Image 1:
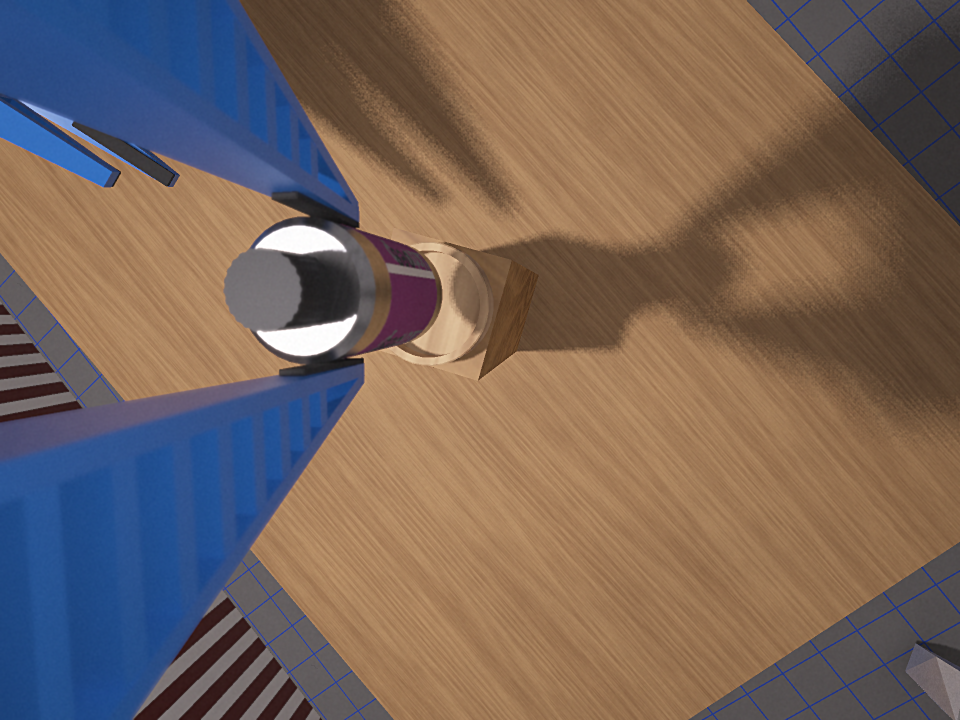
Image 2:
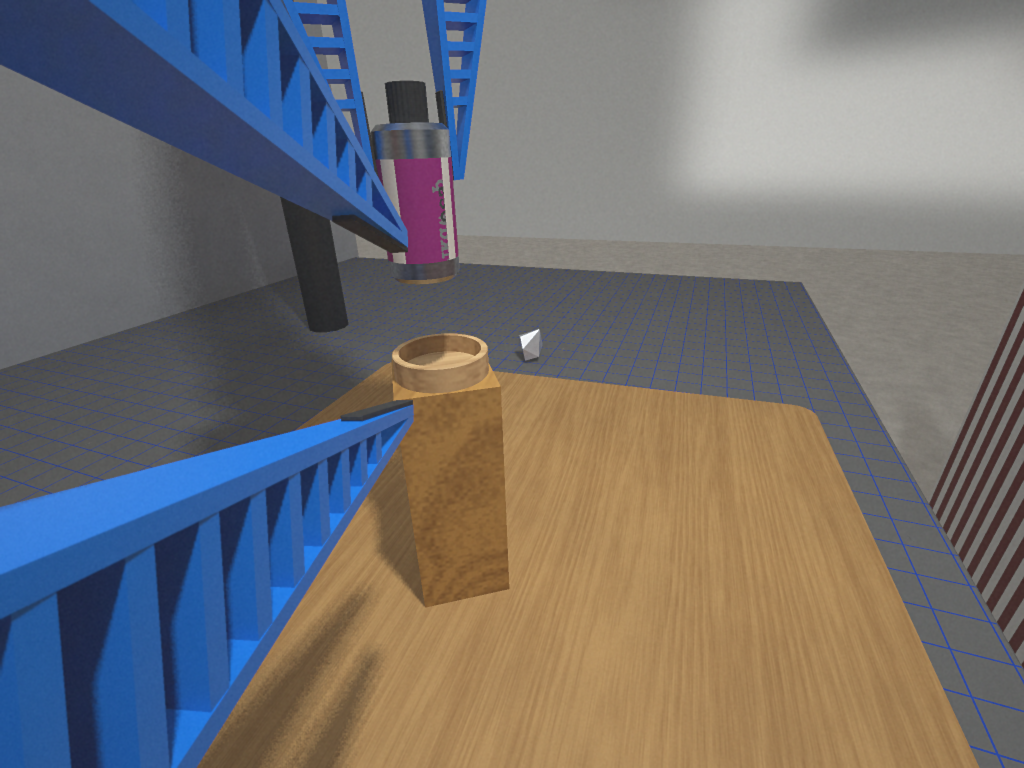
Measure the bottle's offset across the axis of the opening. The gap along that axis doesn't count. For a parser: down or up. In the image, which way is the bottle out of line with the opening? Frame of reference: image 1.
up

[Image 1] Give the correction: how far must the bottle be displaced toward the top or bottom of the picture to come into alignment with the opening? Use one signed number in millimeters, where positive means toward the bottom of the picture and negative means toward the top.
+3 mm
